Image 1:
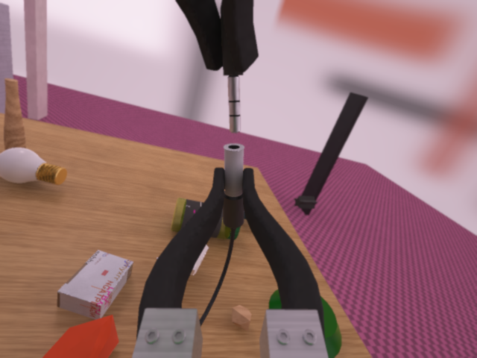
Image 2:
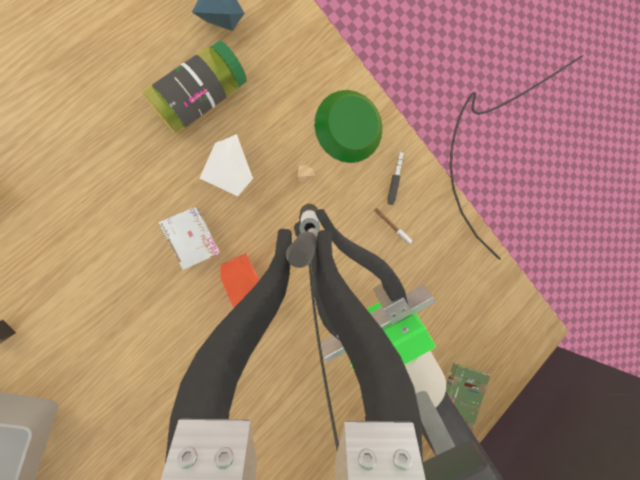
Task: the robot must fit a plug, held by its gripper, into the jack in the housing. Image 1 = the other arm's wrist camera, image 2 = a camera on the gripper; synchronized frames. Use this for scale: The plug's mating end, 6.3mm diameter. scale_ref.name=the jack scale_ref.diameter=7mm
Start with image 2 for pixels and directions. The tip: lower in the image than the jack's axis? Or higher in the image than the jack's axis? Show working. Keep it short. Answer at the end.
Tip at [312, 233], jack at [309, 227]
Gap along the axis ≈ 9.6 mm
Pushed straight in, it lands at [312, 230]
Its miss has a component of 2.2 px down in the image
Scale that way ≈ 1.62 px/mm
Offset = 2.2 / 1.62 = 1.4 mm
So: Lower
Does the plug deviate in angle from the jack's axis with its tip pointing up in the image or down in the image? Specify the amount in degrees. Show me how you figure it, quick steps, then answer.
Tip at [312, 233]
50 mm back along its center line: [302, 250]
If it were straight, that would be at [314, 260]
The difference has a component of 9.9 px up in the image
At about 2.24 px/mm, that's 9.9 / 2.24 = 4.4 mm
Its tail end leans asin(4.4 / 50) = 5° that way, so its tip points down in the image
So: Down, 5°
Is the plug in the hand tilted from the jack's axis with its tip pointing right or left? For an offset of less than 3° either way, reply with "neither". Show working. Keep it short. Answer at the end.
Tip at [312, 233]
50 mm back along its center line: [302, 250]
If it were straight, that would be at [314, 260]
The difference has a component of 12.1 px left
At about 2.33 px/mm, that's 12.1 / 2.33 = 5.2 mm
Its tail end leans asin(5.2 / 50) = 6° that way, so its tip points right
So: Right
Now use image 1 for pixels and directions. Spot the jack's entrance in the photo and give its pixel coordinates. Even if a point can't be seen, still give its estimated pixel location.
[234, 147]
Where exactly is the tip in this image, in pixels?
[235, 132]
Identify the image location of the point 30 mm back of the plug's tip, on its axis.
[233, 75]
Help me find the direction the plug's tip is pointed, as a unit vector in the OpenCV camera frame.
[0.03, 0.94, 0.34]
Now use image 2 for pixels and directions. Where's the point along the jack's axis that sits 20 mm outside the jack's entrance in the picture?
[310, 235]
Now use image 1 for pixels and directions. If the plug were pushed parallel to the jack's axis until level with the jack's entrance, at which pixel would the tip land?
[235, 148]
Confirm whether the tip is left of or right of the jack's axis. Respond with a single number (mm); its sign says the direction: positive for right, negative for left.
+0.7
